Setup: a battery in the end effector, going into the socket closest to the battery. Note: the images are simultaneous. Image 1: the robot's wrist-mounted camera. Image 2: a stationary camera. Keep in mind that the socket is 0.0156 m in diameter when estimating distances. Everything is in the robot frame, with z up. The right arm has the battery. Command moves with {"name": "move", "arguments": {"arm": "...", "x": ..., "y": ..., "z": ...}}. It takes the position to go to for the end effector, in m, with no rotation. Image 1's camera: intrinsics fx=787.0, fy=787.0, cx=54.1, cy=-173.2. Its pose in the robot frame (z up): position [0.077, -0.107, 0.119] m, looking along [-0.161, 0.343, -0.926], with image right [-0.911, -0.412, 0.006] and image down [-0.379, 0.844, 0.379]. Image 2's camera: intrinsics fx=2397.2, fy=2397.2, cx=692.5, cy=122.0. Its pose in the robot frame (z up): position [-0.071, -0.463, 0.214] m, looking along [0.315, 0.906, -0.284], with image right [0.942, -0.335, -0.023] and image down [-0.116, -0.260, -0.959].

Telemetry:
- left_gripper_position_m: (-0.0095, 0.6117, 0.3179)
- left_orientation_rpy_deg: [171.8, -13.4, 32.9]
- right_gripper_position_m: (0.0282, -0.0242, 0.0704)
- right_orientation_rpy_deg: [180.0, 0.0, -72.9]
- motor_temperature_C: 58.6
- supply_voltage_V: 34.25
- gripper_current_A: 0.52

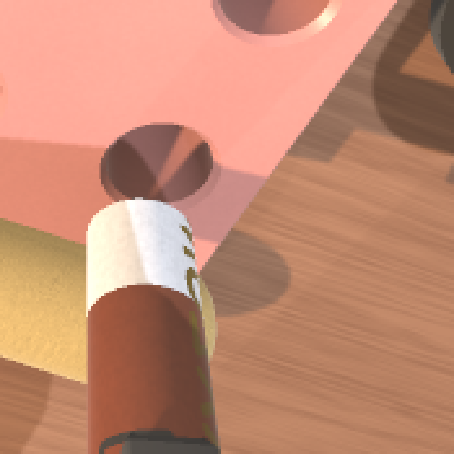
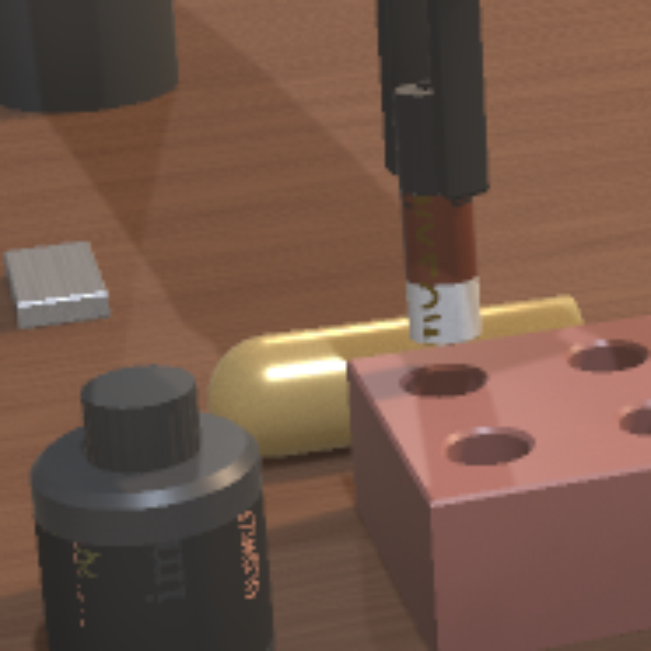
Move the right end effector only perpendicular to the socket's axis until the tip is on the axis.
{"name": "move", "arguments": {"arm": "right", "x": 0.0263, "y": -0.0289, "z": 0.0704}}
